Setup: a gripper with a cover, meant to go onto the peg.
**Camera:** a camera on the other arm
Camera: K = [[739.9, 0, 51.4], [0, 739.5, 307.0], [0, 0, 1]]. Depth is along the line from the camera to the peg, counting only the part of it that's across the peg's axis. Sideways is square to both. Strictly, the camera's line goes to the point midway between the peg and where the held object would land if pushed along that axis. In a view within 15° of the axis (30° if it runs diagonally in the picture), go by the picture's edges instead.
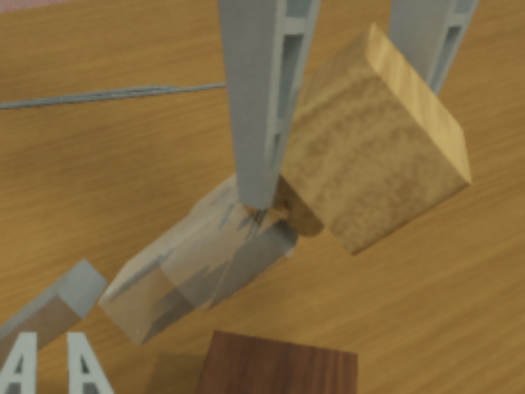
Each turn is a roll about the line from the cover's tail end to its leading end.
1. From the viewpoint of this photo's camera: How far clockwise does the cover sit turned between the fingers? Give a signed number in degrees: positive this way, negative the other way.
-27

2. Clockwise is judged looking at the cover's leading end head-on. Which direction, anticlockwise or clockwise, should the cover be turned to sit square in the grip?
anticlockwise

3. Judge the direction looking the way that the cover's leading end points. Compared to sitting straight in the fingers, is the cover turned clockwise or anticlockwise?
anticlockwise

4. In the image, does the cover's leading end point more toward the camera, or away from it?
away
